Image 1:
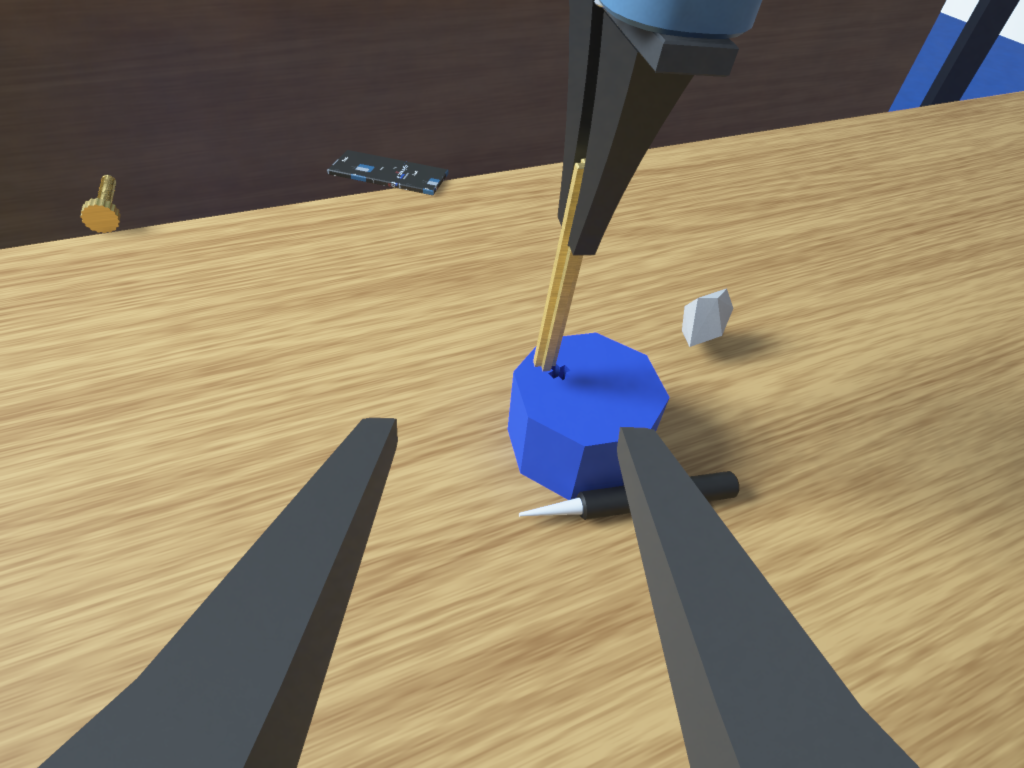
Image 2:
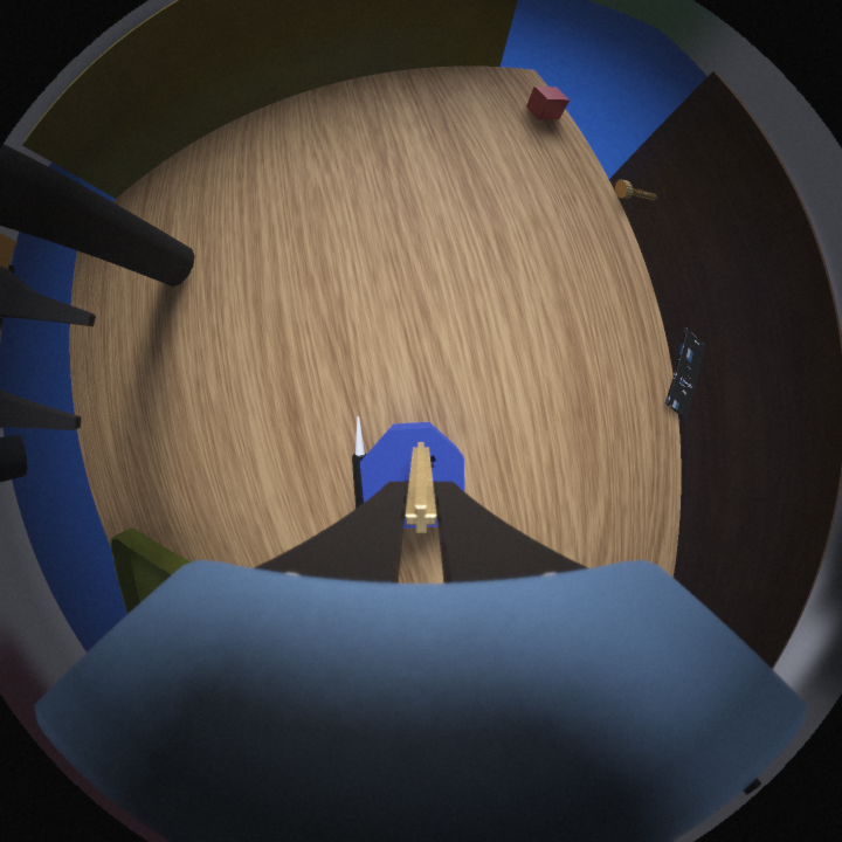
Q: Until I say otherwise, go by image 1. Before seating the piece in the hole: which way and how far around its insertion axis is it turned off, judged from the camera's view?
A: clockwise 26°
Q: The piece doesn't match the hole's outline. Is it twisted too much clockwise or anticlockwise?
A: clockwise
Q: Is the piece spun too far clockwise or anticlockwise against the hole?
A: clockwise
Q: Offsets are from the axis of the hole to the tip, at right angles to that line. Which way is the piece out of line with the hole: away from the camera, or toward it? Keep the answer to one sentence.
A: It is out of line toward the camera.
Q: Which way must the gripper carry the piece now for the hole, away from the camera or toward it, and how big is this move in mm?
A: Away from the camera, 6.6 mm.
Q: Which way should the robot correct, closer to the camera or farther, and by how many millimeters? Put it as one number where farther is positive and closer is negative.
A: +6.6 mm
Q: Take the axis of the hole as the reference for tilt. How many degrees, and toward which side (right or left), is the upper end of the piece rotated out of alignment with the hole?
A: 3° to the right
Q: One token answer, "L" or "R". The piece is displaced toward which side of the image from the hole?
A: L
